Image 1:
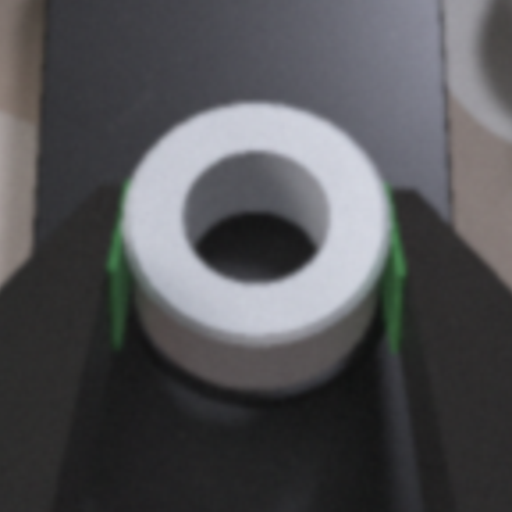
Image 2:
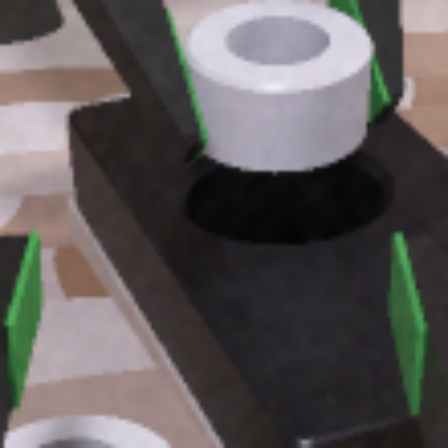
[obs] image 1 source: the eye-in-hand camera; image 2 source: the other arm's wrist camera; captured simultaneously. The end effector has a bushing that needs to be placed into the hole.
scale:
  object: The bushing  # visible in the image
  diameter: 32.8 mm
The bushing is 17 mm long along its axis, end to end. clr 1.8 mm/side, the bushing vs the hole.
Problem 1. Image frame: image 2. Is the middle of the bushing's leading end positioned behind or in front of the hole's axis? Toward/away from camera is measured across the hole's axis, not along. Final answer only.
Behind
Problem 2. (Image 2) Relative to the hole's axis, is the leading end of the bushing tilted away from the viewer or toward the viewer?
Away
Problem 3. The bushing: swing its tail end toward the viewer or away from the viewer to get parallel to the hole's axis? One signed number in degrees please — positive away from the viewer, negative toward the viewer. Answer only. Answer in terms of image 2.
4.6
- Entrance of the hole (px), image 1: (257,268)
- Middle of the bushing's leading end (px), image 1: (255,272)
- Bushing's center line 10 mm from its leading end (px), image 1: (255,239)
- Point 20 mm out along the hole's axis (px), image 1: (259,217)
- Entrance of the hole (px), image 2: (284,188)
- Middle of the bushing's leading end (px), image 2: (275,123)
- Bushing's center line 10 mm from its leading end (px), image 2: (276,74)
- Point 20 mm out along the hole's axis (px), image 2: (281,88)
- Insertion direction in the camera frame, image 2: [0.08, 0.84, 0.54]
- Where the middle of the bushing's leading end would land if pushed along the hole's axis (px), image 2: (277,177)
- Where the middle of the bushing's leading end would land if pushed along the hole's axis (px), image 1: (254,298)
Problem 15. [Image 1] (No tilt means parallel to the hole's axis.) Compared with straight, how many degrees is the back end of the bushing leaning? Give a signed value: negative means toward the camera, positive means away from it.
+5.1°
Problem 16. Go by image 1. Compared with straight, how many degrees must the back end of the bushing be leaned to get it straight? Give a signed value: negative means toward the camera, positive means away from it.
-5.1°
